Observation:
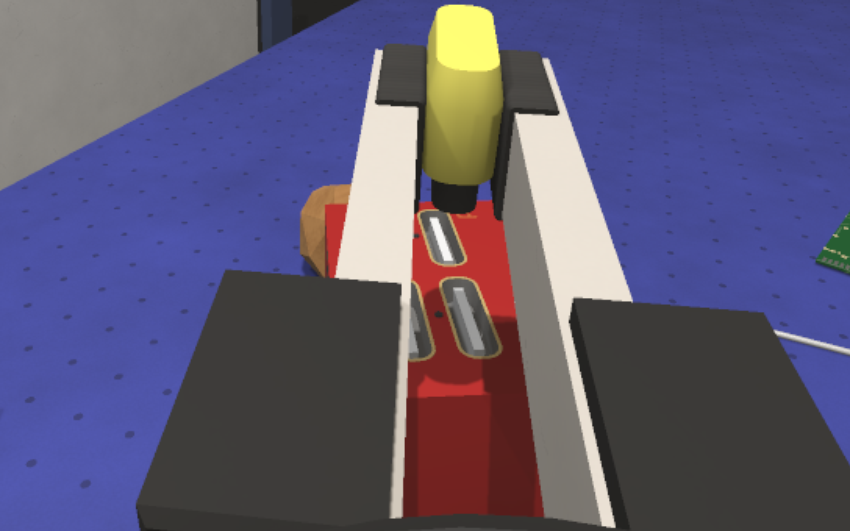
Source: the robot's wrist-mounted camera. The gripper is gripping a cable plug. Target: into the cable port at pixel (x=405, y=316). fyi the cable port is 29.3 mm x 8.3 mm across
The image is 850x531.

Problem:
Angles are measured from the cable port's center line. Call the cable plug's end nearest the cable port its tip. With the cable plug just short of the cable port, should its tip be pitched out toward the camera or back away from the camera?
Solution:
Out toward the camera
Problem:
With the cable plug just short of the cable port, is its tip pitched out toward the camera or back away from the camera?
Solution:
Back away from the camera
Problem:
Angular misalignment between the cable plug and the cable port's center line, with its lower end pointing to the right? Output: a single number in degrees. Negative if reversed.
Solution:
-2
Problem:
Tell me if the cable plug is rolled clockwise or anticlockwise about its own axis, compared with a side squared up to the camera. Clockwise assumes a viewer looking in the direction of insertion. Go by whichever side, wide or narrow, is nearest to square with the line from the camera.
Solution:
Anticlockwise
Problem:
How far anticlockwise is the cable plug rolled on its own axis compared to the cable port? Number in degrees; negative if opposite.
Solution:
-9
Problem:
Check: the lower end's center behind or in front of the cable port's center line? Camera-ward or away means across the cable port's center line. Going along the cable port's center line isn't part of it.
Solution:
In front
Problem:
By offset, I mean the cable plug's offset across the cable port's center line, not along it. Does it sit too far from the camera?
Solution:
No.
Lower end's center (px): (452, 165)
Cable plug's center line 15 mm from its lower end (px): (459, 98)
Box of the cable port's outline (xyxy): [383, 280, 431, 359]
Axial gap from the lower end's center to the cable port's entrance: 46 mm
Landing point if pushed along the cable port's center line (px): (442, 367)
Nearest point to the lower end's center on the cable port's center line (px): (412, 131)
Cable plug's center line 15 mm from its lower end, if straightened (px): (456, 91)
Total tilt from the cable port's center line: 12°
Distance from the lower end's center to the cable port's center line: 18 mm
